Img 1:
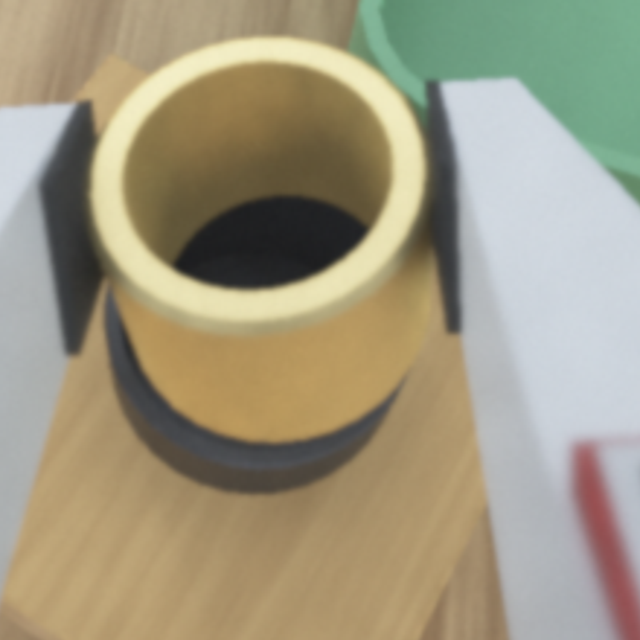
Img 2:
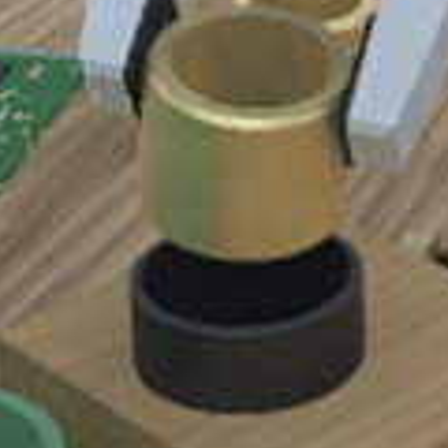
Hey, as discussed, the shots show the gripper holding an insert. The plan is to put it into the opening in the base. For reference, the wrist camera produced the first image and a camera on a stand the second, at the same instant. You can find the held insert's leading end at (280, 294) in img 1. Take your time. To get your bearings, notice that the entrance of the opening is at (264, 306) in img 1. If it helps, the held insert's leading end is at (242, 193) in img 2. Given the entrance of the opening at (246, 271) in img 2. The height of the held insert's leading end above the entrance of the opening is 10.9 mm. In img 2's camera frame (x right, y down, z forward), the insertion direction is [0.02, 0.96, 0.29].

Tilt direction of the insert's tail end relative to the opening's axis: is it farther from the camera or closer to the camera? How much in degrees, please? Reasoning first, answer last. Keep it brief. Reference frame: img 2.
If it were straight, the insert would be seen about 62° from end-on
It's seen about 53° from end-on
Its tail end leans 62 - 53 = 9° closer to the camera, so its lower end points farther from the camera
Answer: 9° closer

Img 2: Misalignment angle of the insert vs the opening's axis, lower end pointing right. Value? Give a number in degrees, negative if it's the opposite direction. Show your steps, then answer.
Lower end at (242, 193)
20 mm back along its center line: (250, 79)
If it were straight, that would be at (235, 67)
The difference has a component of 13.9 px right
At about 7.08 px/mm, that's 13.9 / 7.08 = 2.0 mm
Its tail end leans asin(2.0 / 20) = 6° that way, so its lower end points left
Answer: -6

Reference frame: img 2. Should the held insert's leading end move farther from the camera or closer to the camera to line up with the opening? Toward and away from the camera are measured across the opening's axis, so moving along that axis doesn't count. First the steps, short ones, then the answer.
Img 2: lower end at (242, 193), opening at (246, 271)
Img 1: lower end at (280, 294), opening at (264, 306)
Let g be the gap along the axis, d the offset away from img 2's camera, and s the offset to the right in img 2
s ≈ 0.0 mm
In img 2 it looks 10.9 mm out along the axis: 0.87 g + 0.49 d = 10.9
In img 1 it looks 1.3 mm out along the axis: 0.33 g - 0.83 d - 0.45 s = 1.3
Solving: g = 11.0 mm, d = 2.8 mm
Answer: closer
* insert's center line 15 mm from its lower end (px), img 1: (266, 217)
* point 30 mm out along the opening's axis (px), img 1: (284, 191)
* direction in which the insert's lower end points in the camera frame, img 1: [0.04, 0.61, 0.79]
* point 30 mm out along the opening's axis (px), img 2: (236, 81)
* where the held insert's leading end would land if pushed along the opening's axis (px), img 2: (245, 261)
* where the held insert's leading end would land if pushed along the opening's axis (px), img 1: (273, 329)

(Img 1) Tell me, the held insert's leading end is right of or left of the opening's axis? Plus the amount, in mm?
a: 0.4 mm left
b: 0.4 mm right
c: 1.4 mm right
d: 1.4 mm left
c

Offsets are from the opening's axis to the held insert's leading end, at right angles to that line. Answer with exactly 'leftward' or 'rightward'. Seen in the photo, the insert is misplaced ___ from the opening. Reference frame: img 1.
rightward
